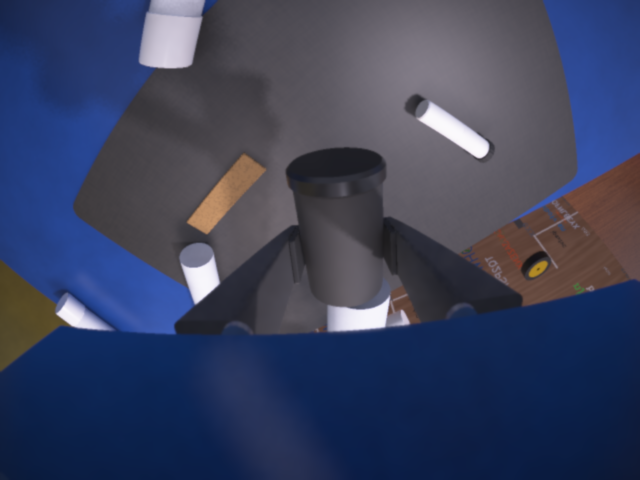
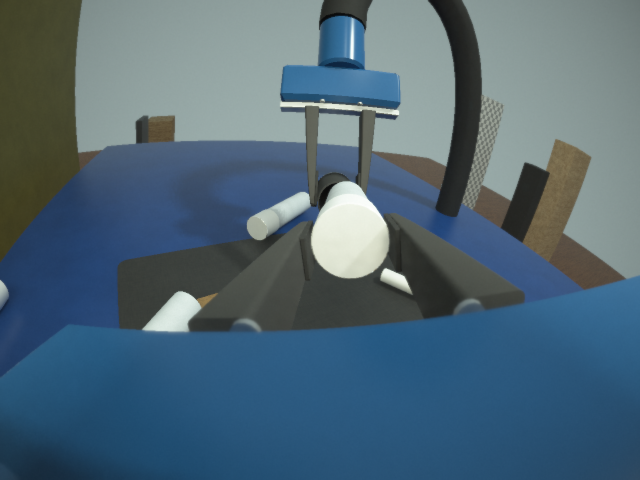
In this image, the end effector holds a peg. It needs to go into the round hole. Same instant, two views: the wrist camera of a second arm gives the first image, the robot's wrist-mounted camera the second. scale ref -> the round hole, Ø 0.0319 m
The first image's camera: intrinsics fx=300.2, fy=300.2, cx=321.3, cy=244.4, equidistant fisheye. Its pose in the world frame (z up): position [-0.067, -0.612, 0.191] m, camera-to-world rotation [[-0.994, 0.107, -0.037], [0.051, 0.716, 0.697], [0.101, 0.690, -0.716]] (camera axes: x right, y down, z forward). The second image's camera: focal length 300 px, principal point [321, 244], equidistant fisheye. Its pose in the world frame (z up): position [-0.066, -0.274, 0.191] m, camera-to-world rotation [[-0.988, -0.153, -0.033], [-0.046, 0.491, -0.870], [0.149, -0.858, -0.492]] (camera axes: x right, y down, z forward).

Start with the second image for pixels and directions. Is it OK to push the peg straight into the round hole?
No. Swing the peg's tail end 5° right and 3° toward the bottom of the picture, pivoting on its tip. Shift the peg 6.0 mm left and 2.5 mm toward the bottom of the picture. Then slide it straight in.
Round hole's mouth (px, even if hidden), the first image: [346, 281]
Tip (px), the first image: [358, 288]
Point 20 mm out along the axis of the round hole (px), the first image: [348, 310]
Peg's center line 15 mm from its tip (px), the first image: [357, 310]
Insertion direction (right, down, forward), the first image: [-0.11, -0.82, -0.56]
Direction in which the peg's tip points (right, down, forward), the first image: [-0.02, -0.85, -0.52]
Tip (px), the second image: [346, 199]
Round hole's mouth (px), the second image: [338, 202]
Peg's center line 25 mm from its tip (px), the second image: [346, 204]
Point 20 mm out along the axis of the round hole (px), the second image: [340, 207]
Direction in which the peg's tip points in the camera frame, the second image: [0.07, -0.28, 0.96]
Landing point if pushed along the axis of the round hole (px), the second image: [346, 199]
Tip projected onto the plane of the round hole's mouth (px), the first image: [358, 284]

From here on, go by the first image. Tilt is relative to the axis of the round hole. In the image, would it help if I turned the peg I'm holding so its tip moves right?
No

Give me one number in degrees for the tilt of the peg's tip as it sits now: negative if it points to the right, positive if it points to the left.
-5°

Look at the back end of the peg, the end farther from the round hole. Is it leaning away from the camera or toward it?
Toward it

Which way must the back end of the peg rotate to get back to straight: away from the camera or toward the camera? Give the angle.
Away from the camera, 3°
